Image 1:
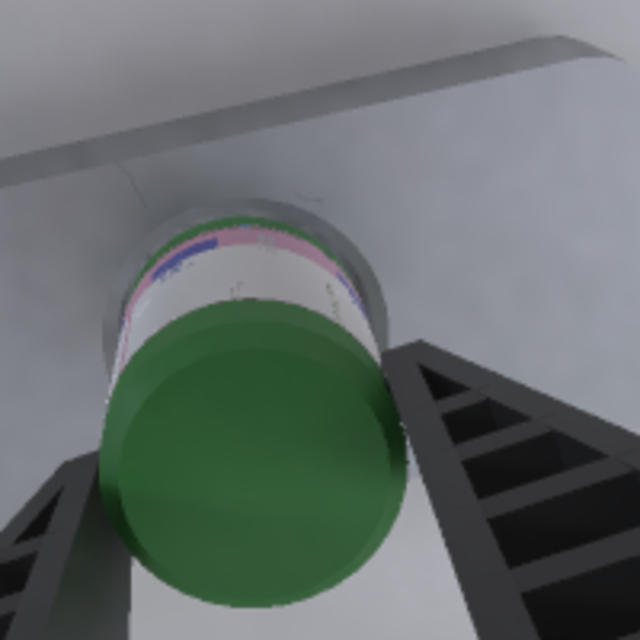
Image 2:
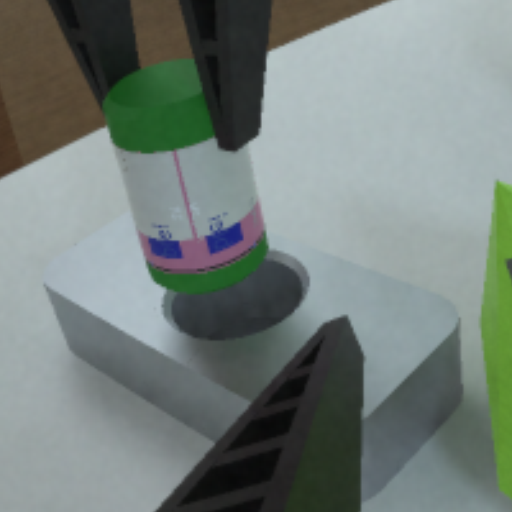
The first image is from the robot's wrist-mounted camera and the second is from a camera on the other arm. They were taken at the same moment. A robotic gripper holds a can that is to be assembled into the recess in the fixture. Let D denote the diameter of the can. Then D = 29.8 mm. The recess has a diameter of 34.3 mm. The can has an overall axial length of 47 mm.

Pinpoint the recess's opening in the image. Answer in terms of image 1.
(245, 339)
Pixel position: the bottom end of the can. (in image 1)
(243, 329)
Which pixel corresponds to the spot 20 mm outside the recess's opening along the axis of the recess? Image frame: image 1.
(249, 389)
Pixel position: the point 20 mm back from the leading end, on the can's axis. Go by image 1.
(247, 382)
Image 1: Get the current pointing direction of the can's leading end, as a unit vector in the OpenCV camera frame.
[-0.01, -0.31, 0.95]
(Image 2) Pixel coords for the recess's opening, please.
(235, 290)
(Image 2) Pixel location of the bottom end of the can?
(209, 261)
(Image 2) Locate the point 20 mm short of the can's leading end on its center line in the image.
(192, 190)
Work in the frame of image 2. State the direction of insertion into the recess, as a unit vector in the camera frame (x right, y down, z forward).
[0.07, 0.82, 0.57]
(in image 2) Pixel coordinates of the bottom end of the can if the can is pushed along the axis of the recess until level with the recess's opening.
(219, 300)
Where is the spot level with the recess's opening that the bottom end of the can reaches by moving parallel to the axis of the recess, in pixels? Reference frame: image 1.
(241, 302)
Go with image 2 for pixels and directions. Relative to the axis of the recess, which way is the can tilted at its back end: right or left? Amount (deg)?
0°
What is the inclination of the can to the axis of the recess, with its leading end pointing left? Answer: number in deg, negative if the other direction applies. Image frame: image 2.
0
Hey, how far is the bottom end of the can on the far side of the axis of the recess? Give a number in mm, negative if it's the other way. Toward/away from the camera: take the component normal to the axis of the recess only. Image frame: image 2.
-2.6
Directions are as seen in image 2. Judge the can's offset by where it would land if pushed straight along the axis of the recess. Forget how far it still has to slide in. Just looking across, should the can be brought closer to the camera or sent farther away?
farther away
